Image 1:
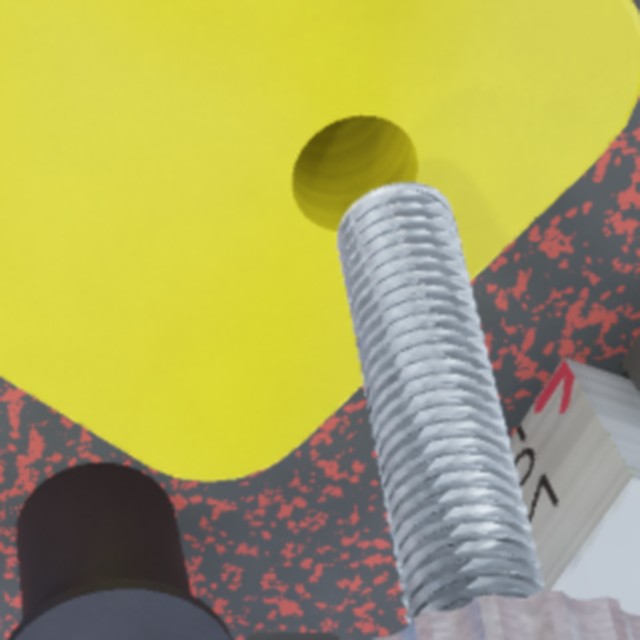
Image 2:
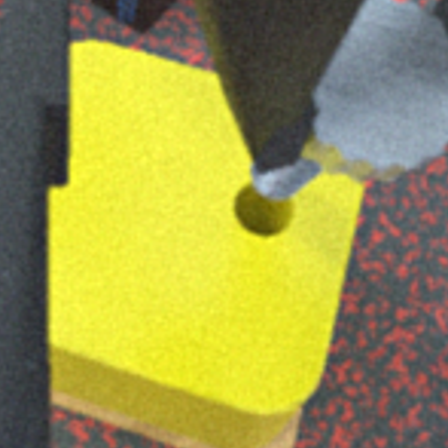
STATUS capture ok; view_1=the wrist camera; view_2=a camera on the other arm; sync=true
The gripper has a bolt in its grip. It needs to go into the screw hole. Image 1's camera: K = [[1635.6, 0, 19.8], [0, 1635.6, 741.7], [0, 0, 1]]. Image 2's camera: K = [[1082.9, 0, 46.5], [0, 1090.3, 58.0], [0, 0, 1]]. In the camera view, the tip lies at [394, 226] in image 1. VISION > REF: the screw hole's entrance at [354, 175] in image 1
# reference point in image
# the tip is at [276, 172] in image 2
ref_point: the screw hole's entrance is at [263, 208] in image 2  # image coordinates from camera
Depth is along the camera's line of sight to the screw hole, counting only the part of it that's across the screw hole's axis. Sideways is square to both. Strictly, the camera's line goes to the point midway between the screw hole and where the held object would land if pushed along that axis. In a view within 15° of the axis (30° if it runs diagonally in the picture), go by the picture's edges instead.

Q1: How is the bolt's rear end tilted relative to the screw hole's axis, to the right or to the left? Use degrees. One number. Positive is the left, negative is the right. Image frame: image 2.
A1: -9
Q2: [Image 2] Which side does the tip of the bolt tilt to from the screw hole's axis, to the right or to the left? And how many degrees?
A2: Left, 9°
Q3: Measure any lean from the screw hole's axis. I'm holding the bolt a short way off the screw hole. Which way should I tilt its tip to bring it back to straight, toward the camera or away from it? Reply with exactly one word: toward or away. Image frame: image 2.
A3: toward
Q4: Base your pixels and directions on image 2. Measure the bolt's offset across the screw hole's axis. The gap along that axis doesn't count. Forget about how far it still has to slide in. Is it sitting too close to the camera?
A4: No
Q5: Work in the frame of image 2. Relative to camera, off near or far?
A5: Far
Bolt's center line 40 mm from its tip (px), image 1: [476, 610]
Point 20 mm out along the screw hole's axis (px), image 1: [388, 296]
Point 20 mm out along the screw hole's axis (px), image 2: [279, 165]
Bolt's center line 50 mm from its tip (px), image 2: [366, 91]
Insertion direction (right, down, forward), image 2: [0.04, 0.48, 0.87]
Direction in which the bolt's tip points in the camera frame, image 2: [-0.04, 0.32, 0.95]
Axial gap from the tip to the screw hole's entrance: 11.9 mm
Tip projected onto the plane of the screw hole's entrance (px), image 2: [267, 197]
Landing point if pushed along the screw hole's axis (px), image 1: [373, 157]
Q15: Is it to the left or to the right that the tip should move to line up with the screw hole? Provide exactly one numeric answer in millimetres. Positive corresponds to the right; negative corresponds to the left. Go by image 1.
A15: -2.0
